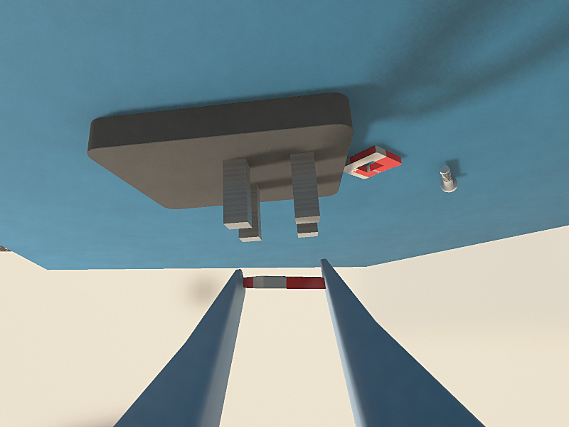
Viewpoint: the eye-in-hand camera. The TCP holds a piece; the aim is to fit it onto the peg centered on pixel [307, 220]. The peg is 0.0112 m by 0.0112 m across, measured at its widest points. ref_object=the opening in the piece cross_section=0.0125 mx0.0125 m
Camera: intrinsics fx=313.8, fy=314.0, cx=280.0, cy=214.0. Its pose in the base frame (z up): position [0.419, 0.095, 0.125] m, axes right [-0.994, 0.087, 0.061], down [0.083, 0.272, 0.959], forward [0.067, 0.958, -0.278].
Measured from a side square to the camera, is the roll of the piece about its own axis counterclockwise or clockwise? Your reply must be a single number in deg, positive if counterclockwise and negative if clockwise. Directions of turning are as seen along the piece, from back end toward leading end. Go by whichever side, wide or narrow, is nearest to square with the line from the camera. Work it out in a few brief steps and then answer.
Across its leading end, its midline runs from (250, 276) to (311, 277)
Square to the camera, that would run from (249, 276) to (315, 277)
So it's rolled about 22° clockwise
So: -22
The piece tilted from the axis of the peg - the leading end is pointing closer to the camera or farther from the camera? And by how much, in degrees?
closer, 3°
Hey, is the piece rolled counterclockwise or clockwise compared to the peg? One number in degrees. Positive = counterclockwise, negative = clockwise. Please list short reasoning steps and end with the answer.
Across its leading end, its midline runs from (250, 276) to (311, 277)
Matched to the peg, that would run from (249, 277) to (315, 277)
So it's rolled about 26° clockwise
So: -26
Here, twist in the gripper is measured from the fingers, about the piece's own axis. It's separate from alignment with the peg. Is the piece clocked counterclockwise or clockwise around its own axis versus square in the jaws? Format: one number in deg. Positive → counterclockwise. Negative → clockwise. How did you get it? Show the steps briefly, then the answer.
Across its leading end, its midline runs from (250, 276) to (311, 277)
Square in the fingers, that would run from (249, 277) to (315, 277)
So it's rolled about 26° clockwise
So: -26
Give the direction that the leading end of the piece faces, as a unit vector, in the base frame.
[-0.07, -0.05, -1.00]
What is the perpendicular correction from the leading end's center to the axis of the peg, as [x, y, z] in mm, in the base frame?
[-13.1, 4.2, 0.0]
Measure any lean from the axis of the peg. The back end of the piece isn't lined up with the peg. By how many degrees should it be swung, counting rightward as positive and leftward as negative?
+4°
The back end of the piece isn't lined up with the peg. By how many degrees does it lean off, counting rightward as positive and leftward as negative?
-4°
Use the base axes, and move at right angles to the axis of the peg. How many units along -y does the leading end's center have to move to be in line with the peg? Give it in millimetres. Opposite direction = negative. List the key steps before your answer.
Move right ≈ 13.2 mm, along [-1.00, 0.03, 0.00]
Move farther from the camera ≈ 3.8 mm, along [0.03, 1.00, 0.00]
y: 13.2 × 0.03 + 3.8 × 1.0 = 4.2 mm
So: -4.2
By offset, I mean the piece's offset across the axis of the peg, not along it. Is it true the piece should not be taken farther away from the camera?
No
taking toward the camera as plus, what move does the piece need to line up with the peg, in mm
-3.8 mm
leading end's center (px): (282, 277)
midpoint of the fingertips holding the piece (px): (282, 274)
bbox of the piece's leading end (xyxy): [242, 275, 327, 278]
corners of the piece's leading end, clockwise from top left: (242, 277), (261, 275), (327, 277), (298, 278)
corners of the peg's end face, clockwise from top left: (295, 217), (320, 215), (319, 222), (296, 224)
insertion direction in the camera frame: [-0.06, -0.96, 0.28]
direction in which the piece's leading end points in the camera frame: [0.01, -0.98, 0.22]
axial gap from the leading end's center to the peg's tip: 25.7 mm
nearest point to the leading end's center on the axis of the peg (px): (312, 275)
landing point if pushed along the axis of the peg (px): (278, 220)
